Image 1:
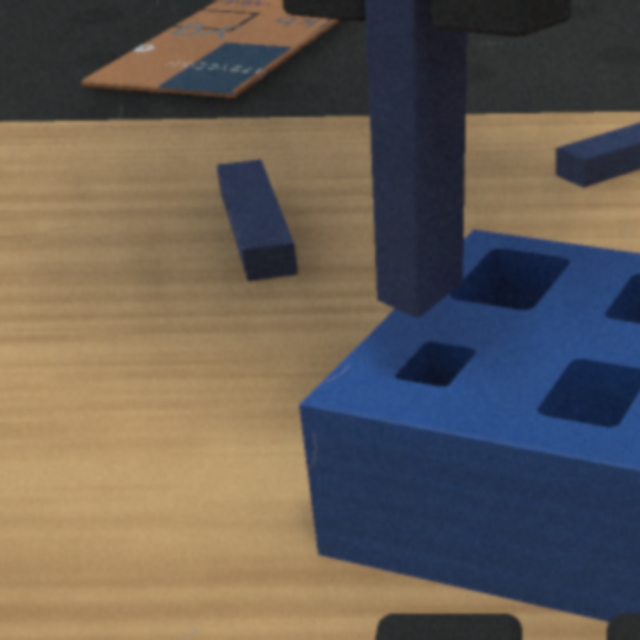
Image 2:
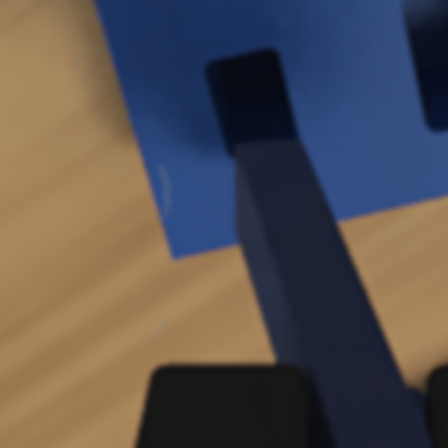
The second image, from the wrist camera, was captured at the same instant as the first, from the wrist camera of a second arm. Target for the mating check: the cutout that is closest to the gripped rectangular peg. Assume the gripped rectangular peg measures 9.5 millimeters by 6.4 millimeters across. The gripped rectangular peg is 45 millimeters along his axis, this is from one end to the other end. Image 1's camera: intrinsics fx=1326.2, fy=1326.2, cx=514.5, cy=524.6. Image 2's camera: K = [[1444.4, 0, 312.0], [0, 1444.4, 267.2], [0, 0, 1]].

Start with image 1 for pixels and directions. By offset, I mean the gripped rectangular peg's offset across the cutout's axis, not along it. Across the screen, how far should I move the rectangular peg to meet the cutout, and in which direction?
1 mm to the right

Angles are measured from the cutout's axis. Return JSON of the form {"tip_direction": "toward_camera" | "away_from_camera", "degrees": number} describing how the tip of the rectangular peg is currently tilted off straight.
{"tip_direction": "away_from_camera", "degrees": 10}

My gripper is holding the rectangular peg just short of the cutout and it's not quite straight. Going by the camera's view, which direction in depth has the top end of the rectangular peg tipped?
Toward the camera

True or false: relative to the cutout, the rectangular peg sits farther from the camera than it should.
False

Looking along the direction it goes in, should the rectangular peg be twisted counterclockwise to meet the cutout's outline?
Yes.

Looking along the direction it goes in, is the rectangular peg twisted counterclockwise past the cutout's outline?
No.

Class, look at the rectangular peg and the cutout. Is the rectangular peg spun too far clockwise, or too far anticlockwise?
clockwise

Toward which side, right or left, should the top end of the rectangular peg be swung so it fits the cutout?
left

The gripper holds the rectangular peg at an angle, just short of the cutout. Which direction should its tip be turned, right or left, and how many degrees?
Right, 2 degrees
